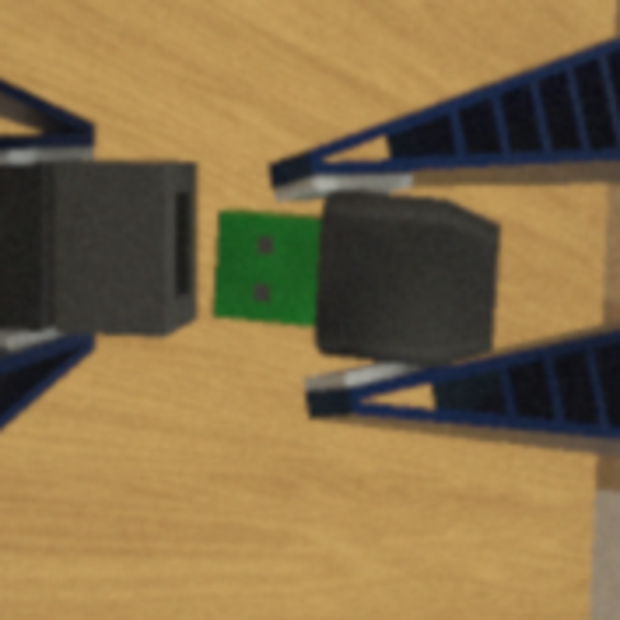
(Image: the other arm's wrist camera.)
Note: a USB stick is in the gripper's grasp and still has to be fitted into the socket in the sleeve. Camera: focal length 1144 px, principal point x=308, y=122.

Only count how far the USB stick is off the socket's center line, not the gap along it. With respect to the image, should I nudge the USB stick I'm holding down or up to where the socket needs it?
up
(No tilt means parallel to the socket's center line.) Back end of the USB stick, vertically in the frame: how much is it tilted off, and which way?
3°, down
